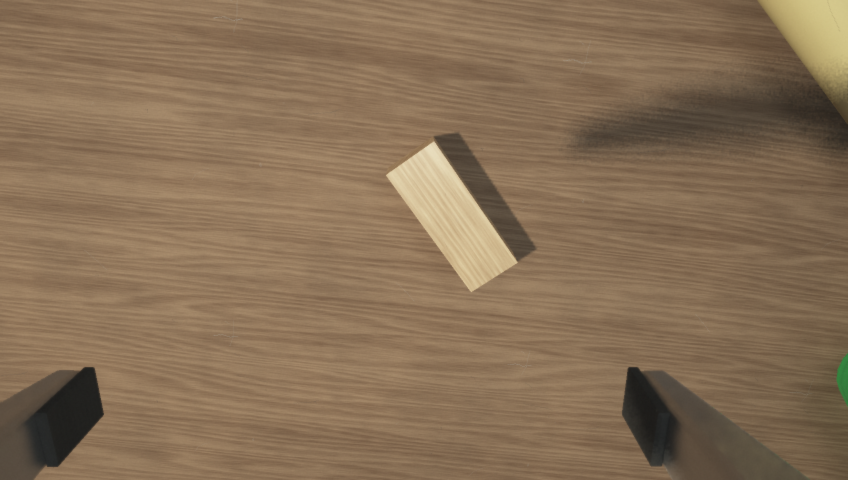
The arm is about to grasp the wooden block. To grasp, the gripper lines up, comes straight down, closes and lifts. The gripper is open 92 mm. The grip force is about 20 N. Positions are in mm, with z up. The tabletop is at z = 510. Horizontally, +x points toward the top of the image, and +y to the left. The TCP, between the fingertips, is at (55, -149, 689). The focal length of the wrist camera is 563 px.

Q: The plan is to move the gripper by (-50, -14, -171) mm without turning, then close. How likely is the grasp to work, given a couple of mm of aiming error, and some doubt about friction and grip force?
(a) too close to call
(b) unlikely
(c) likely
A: b

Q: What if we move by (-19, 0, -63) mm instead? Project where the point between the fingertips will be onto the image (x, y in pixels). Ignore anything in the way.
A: (386, 326)

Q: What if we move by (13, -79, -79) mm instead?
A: (648, 204)

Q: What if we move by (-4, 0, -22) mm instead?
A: (374, 345)

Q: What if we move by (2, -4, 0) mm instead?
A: (386, 382)

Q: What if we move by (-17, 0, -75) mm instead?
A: (388, 301)

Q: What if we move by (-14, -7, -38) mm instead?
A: (408, 354)
